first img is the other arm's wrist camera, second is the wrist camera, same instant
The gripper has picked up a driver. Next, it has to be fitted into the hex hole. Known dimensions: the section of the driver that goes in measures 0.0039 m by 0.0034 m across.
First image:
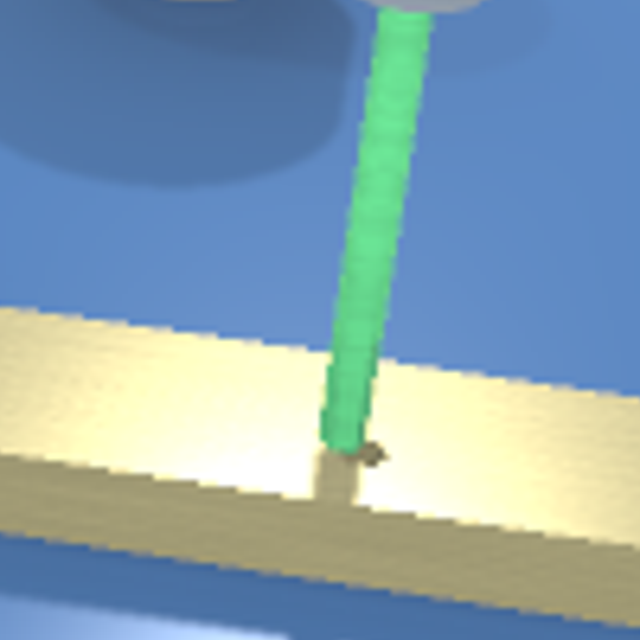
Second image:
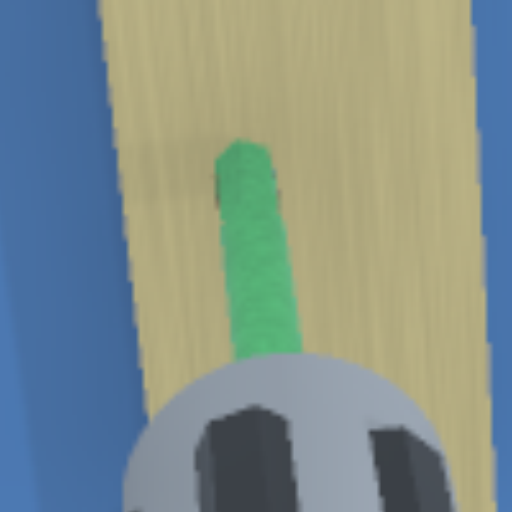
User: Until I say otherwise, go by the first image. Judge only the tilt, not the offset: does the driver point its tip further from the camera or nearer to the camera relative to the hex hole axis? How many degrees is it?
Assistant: 0 degrees

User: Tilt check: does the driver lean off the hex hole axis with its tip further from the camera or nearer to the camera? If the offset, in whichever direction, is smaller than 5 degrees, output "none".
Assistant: none

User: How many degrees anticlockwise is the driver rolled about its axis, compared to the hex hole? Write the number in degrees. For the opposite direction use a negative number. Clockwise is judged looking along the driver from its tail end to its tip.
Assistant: 7

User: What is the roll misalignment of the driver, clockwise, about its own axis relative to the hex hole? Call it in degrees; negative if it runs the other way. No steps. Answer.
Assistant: -7

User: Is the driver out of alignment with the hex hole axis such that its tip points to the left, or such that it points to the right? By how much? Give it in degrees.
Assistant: 0 degrees
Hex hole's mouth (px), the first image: (362, 452)
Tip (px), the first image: (341, 442)
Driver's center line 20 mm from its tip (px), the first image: (374, 221)
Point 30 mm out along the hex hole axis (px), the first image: (414, 114)
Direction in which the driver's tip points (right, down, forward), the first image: [-0.09, 0.86, 0.50]
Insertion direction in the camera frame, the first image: [-0.09, 0.86, 0.50]
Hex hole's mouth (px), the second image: (246, 188)
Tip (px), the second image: (244, 166)
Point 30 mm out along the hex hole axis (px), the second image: (274, 410)
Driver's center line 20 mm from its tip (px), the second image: (262, 306)
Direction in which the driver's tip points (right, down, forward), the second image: [-0.05, -0.58, 0.81]
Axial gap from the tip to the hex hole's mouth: 0.6 mm
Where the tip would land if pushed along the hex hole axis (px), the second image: (244, 162)
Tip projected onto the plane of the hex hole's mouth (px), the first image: (340, 448)
